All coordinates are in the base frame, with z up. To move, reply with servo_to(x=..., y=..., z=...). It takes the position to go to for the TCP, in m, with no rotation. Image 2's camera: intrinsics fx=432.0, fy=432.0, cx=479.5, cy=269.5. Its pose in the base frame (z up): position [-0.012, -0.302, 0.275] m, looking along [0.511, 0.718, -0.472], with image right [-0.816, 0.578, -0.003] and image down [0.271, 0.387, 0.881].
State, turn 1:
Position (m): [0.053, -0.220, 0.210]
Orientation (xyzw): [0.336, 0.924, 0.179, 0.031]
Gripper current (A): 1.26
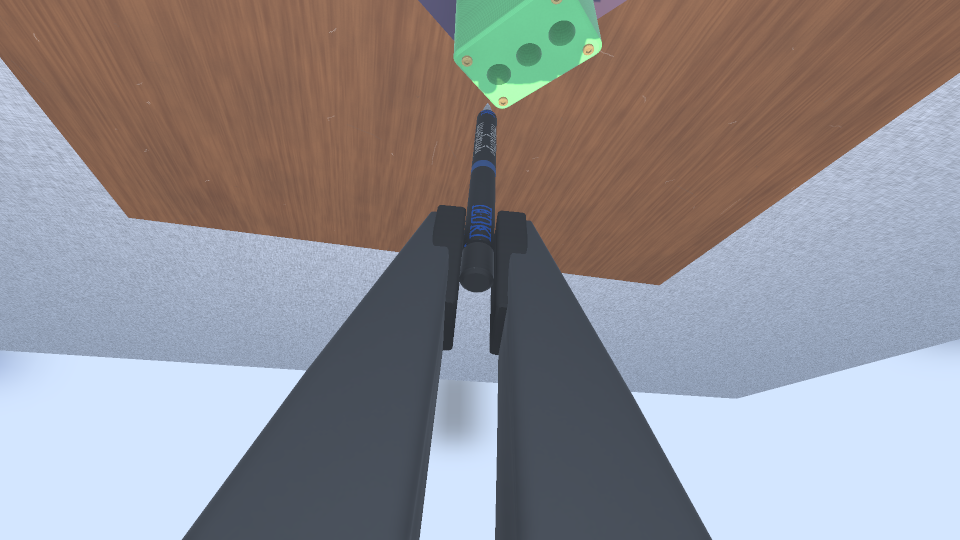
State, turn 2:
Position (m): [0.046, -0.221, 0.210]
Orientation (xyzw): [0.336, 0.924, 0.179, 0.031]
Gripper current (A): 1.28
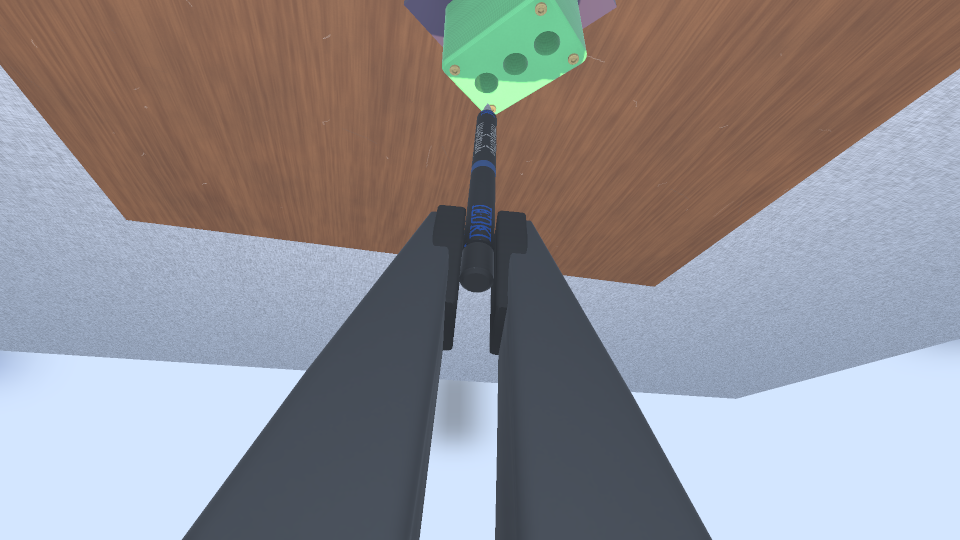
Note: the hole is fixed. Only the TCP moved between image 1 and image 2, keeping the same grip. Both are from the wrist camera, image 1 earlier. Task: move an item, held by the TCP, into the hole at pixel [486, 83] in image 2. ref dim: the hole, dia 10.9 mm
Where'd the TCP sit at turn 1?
[0.053, -0.220, 0.210]
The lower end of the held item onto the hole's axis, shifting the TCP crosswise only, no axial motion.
servo_to(x=0.046, y=-0.222, z=0.210)
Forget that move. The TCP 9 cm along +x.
servo_to(x=0.136, y=-0.221, z=0.210)
